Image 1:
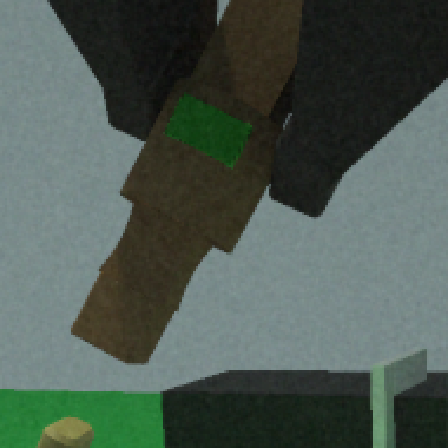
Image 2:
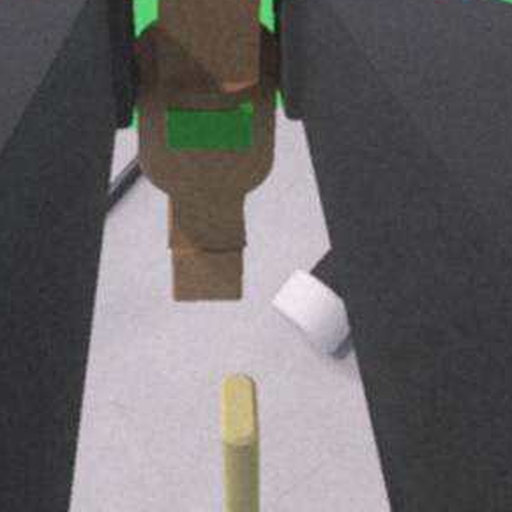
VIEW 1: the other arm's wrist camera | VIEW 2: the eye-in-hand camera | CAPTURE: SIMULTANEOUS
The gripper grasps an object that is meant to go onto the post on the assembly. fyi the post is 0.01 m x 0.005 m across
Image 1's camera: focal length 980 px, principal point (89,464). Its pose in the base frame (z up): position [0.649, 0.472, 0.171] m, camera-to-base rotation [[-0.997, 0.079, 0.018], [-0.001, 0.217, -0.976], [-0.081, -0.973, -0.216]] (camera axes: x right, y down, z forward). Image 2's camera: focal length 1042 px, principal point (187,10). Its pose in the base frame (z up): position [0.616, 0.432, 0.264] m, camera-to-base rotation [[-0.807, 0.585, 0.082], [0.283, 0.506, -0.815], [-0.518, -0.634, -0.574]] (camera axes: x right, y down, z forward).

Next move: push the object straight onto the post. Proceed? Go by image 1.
No. Swing the object's back end 4.6° to the left and 9.1° toward the viewer, pivoting on its leading end. Move the object 17.9 mm toward the viewer. Then slide it straight on.
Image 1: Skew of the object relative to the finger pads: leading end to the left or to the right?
Left
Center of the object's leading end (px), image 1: (109,349)
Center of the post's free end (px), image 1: (72,427)
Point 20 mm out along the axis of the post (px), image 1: (133,283)
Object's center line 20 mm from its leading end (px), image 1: (176,222)
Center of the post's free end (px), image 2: (238,405)
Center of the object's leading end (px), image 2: (205,263)
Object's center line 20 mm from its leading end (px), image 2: (206,151)
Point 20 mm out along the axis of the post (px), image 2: (236,322)
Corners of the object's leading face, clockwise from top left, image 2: (171,227), (236,226), (242,302), (172,303)
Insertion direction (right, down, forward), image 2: [0.05, 0.74, 0.67]
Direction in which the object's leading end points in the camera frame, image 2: [0.01, 0.85, 0.53]
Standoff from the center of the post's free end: 6.9 mm
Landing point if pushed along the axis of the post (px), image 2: (207,291)
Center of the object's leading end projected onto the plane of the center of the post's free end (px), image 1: (90,392)
